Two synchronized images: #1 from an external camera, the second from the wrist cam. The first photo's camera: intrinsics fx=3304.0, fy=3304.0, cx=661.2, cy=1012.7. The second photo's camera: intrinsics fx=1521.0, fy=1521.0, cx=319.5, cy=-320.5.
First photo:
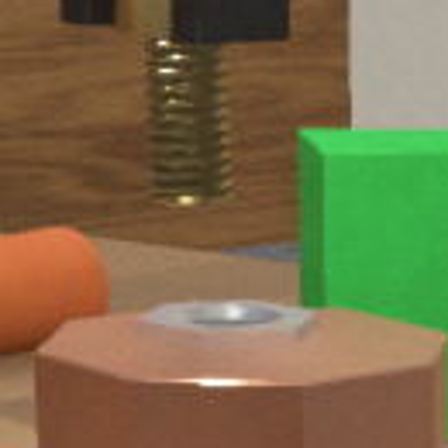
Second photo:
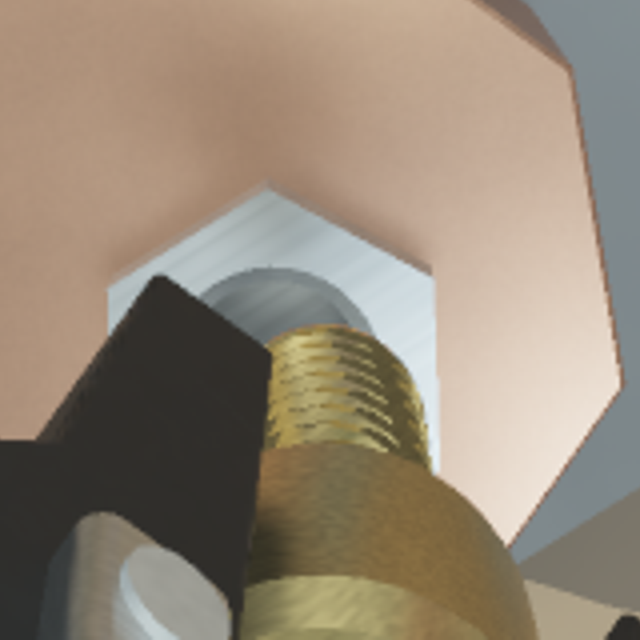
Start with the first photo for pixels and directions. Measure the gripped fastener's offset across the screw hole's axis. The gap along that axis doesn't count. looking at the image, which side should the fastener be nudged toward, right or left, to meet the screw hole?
right
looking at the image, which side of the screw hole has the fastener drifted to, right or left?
left
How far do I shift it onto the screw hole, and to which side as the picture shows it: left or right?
6 mm to the right
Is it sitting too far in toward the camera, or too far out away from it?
Too far in toward the camera
